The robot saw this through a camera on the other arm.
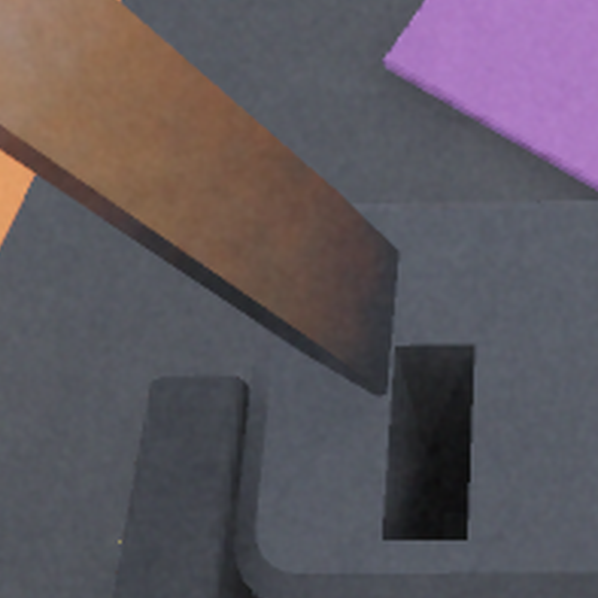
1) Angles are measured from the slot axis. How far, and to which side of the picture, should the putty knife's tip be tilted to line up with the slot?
21° to the left

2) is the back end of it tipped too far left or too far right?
left

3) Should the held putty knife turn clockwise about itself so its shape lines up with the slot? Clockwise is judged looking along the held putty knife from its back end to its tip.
no

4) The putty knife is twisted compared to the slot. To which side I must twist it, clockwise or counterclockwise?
Counterclockwise

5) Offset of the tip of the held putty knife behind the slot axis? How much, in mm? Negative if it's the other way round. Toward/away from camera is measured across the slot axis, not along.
+6.7

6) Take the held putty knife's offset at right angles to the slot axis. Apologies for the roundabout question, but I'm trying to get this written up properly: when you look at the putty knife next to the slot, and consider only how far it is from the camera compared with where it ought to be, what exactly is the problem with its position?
It's too far from the camera
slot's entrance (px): x=429, y=439
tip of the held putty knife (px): x=387, y=322
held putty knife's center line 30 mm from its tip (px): x=79, y=85
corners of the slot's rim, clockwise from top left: x=394, y=345, x=475, y=344, x=467, y=539, x=381, y=540
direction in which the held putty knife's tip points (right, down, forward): [0.36, 0.33, 0.87]
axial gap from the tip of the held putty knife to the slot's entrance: 4.4 mm
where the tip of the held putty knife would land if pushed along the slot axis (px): x=397, y=354
